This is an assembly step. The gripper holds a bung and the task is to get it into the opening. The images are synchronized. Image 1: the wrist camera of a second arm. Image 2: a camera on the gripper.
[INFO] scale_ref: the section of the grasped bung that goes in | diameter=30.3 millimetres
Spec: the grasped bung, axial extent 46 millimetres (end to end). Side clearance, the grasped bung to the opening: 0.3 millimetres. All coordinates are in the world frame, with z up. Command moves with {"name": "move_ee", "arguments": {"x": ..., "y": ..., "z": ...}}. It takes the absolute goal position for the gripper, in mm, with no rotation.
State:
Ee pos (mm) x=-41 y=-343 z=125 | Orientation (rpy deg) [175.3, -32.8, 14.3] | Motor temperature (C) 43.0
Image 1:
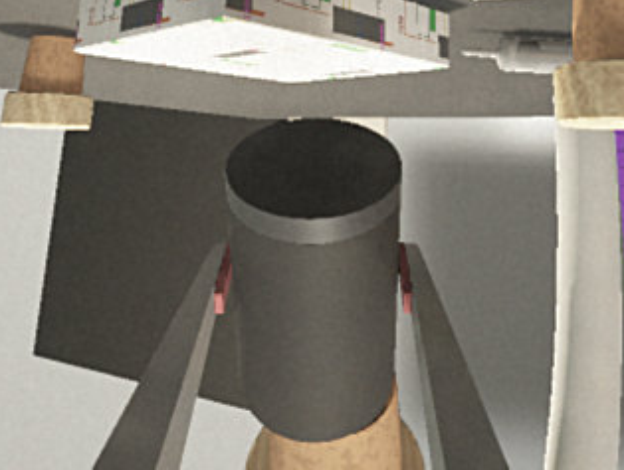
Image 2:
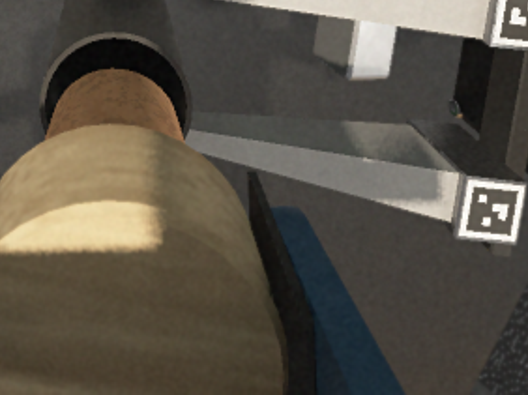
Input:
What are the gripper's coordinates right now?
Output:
x=-41 y=-343 z=125
